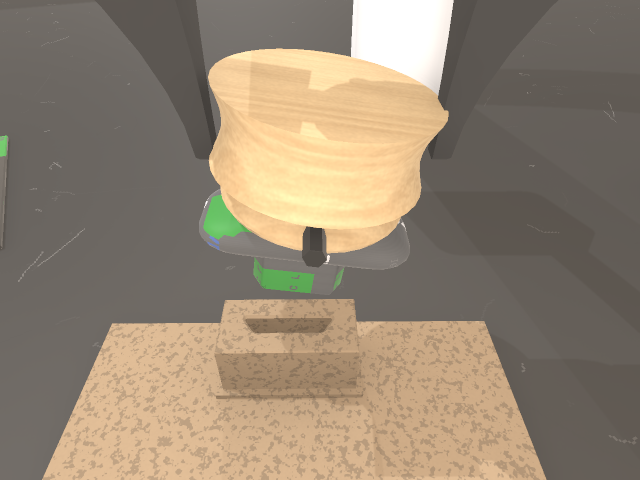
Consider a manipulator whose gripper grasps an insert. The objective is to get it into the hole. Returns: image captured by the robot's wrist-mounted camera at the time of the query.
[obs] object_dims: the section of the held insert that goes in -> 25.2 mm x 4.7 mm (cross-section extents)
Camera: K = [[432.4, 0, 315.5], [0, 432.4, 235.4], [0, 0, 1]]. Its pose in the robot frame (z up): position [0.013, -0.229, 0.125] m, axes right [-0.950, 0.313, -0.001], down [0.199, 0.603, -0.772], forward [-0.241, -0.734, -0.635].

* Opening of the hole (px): (288, 323)
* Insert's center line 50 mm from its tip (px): (324, 124)
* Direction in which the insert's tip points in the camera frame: [-0.15, 0.76, 0.63]
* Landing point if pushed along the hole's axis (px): (297, 312)
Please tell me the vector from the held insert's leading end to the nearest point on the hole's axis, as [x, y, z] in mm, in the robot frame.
[3.8, 3.4, 0.0]
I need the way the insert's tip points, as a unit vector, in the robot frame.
[0.14, -0.05, -0.99]
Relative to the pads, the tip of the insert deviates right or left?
Left
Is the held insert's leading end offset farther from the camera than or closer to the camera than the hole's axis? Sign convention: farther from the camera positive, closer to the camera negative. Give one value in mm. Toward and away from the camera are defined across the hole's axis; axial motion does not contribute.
+4.2
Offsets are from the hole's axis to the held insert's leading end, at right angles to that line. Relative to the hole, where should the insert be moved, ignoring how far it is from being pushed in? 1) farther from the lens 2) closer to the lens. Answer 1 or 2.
2
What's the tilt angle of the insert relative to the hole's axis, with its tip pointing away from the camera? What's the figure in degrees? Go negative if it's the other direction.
+0.7
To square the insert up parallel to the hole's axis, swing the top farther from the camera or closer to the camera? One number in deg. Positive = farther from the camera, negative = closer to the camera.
+0.7
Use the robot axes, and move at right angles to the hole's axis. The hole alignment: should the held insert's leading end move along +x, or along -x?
+x
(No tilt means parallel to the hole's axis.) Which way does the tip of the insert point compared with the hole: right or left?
Left
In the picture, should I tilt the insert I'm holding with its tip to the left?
No
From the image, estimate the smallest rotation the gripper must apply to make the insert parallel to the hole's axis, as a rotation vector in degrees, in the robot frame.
[3, 8, 0]
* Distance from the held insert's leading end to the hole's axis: 5.1 mm
